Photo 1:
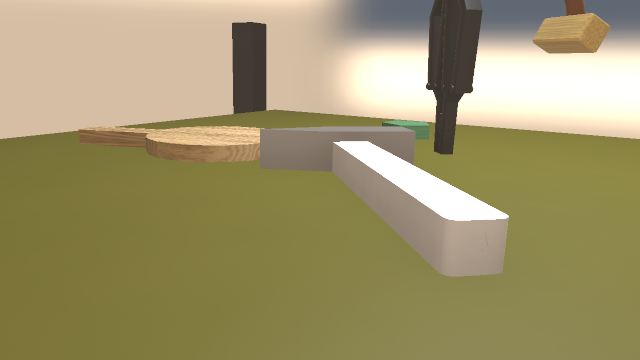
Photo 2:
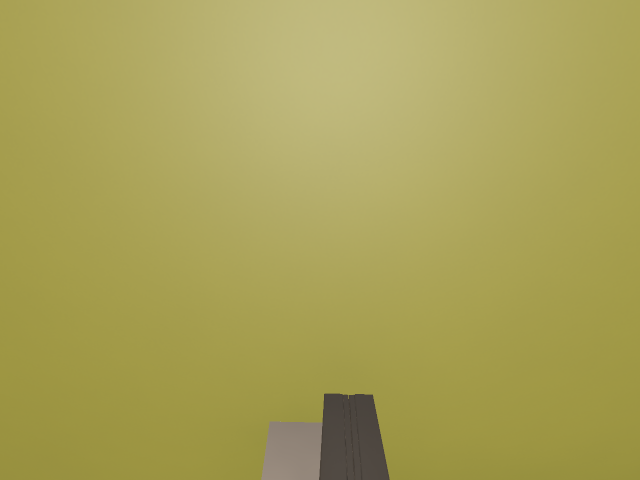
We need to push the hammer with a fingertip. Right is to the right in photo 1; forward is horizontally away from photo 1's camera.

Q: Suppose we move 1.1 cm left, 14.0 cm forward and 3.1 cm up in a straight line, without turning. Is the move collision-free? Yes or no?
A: Yes
